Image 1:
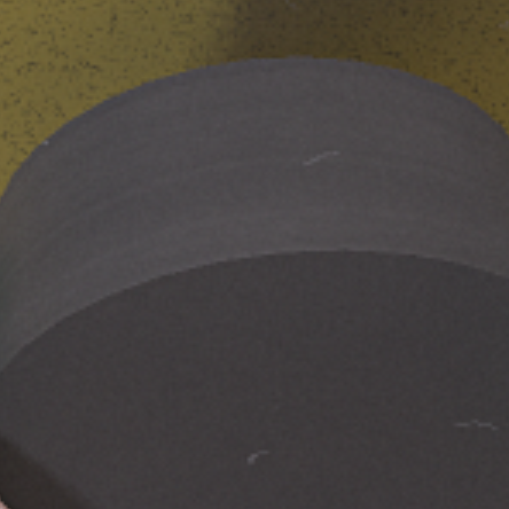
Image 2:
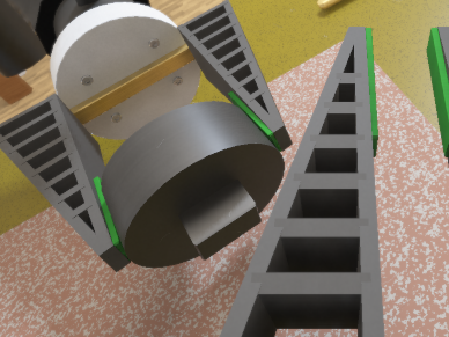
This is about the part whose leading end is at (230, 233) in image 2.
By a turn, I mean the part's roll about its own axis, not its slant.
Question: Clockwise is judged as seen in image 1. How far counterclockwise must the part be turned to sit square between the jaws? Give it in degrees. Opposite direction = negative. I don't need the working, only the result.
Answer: -7
